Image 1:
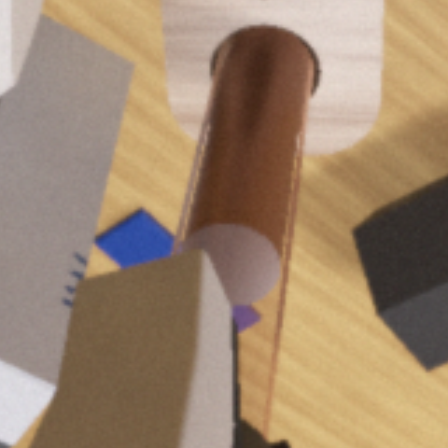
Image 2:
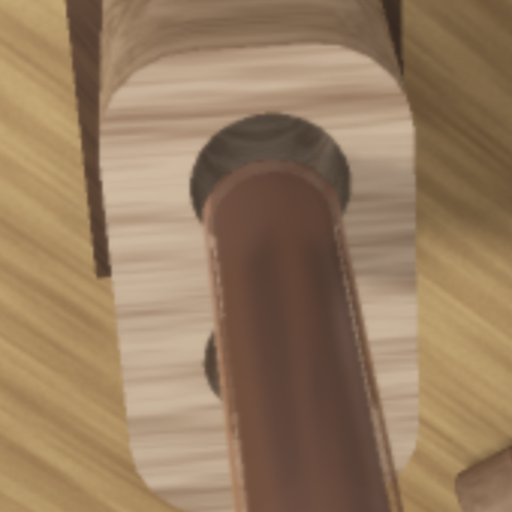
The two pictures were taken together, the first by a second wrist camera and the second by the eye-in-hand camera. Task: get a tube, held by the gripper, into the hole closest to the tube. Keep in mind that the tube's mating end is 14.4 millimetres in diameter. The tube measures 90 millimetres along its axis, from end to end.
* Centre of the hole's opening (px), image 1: (265, 71)
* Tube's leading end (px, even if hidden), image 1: (265, 65)
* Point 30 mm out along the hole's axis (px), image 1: (251, 197)
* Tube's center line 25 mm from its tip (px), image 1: (249, 154)
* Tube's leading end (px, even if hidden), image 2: (271, 213)
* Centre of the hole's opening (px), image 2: (270, 186)
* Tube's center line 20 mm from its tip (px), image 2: (289, 326)
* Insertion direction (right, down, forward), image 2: [-0.10, -0.53, 0.84]
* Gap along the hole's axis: 1.6 mm
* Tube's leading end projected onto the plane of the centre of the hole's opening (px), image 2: (270, 205)
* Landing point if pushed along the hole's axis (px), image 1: (266, 59)
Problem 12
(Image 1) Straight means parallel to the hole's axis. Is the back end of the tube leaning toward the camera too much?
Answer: Yes
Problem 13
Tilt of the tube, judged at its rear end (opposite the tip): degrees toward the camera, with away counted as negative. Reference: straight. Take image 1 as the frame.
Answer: 5°
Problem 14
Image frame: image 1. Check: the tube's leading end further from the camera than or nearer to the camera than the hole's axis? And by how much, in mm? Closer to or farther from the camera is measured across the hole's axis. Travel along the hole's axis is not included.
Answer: 2.2 mm nearer
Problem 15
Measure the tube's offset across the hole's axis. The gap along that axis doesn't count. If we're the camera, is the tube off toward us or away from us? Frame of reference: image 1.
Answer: toward us
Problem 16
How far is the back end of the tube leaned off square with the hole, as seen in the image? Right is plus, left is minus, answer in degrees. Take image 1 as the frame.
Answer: -2°
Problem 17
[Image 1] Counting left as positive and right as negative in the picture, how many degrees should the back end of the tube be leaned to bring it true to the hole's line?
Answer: -2°
